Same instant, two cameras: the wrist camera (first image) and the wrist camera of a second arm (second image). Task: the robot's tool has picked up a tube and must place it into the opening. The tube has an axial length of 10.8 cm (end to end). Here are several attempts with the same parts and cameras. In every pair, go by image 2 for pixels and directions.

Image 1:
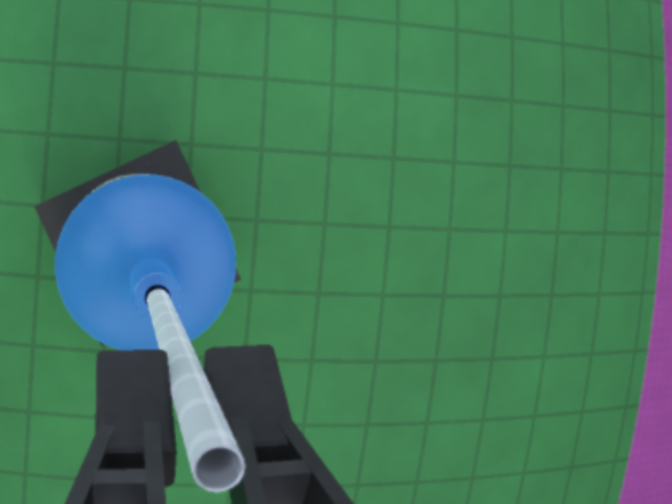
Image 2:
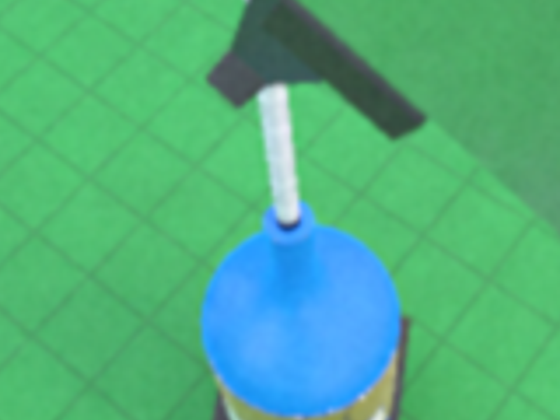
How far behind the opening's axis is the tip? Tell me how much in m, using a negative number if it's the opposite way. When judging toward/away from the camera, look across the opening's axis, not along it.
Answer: 0.0000
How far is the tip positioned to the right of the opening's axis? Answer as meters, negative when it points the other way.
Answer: 0.0000
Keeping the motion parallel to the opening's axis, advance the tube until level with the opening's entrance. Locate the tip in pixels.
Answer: (288, 220)
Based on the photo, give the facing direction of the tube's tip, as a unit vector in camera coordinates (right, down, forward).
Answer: [0.02, 0.50, 0.87]

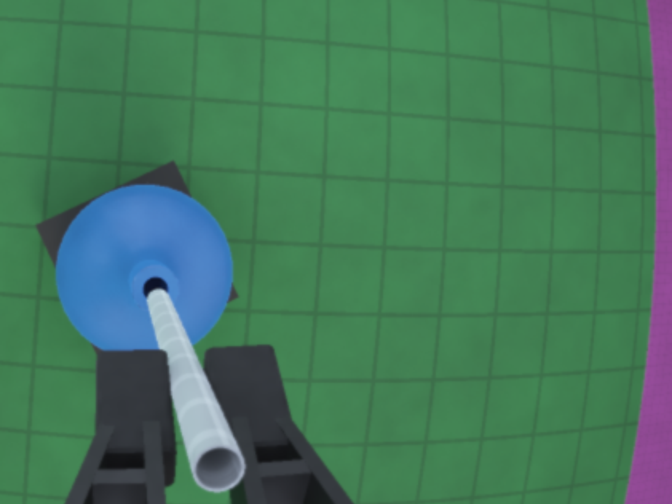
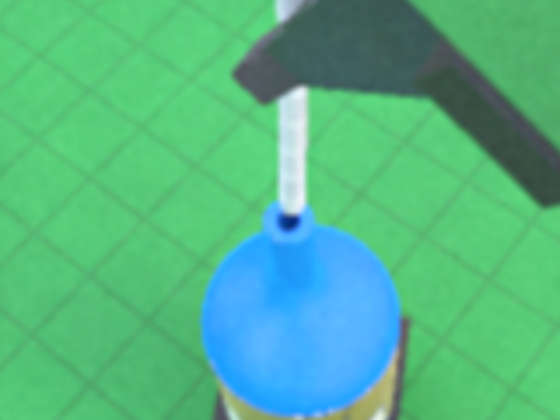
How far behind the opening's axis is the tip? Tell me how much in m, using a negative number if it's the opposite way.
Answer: -0.0011
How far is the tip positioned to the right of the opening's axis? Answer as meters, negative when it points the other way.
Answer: 0.0014
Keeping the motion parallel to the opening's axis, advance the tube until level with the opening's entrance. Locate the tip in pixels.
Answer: (294, 223)
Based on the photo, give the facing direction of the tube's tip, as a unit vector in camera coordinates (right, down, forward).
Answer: [-0.04, 0.46, 0.89]

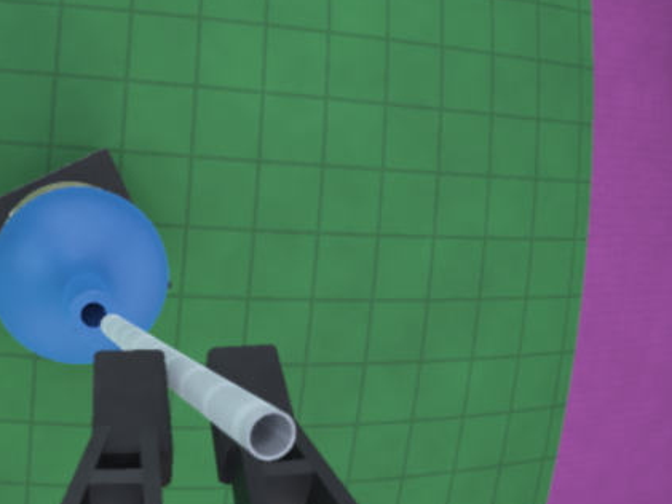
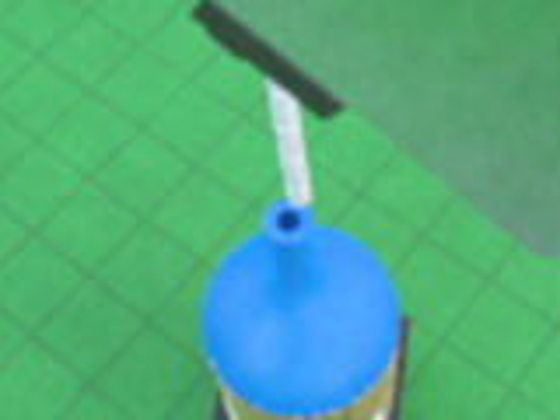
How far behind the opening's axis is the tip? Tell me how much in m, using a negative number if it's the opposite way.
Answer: 0.0023
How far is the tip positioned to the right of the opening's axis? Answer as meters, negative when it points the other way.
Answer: 0.0034
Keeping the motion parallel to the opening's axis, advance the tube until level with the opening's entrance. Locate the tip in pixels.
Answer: (300, 211)
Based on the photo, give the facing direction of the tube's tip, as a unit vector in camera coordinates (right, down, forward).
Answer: [0.07, 0.58, 0.81]

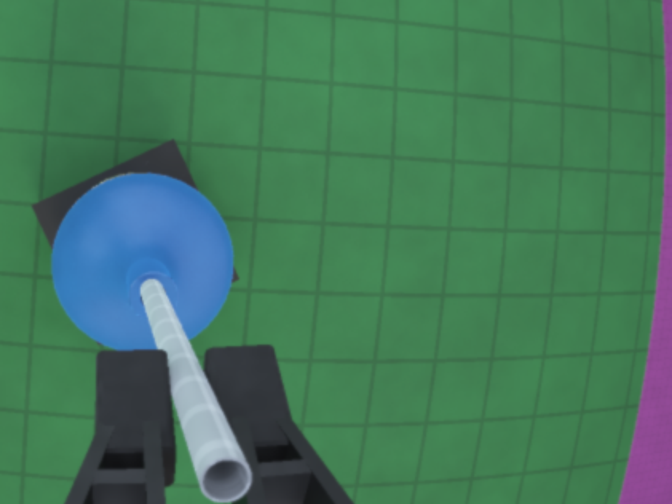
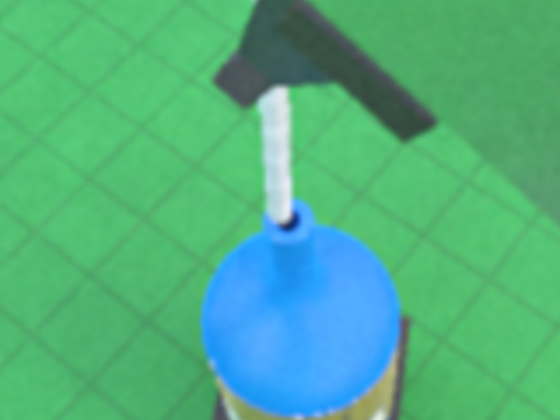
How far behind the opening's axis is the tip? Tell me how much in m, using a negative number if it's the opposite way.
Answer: 0.0009
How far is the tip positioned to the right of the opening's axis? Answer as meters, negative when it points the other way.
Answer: -0.0021
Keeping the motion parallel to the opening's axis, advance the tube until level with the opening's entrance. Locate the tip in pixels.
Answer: (280, 218)
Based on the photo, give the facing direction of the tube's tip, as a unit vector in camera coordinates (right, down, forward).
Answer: [-0.03, 0.50, 0.87]

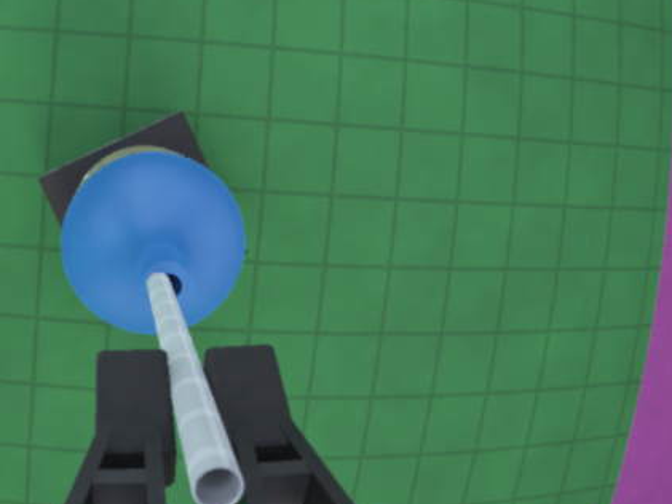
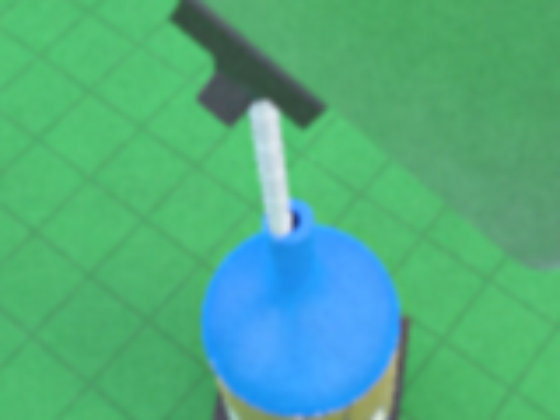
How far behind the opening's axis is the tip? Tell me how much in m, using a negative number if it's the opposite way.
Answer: -0.0012
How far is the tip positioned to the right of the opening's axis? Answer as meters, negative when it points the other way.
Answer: -0.0023
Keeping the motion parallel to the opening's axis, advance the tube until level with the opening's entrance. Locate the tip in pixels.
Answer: (280, 226)
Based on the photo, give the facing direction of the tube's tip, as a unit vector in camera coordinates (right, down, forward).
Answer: [0.02, 0.50, 0.87]

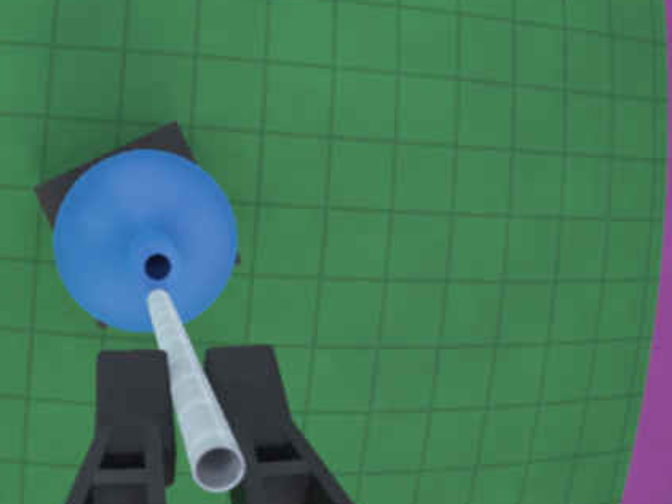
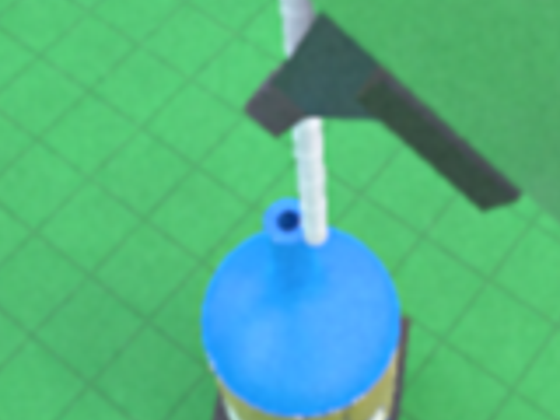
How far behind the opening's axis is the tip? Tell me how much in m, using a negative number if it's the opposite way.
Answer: -0.0052
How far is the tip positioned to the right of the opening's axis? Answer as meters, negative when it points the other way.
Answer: 0.0065
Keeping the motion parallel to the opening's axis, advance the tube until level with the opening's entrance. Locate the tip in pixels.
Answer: (315, 236)
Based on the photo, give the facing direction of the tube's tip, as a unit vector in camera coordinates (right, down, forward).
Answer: [0.02, 0.50, 0.87]
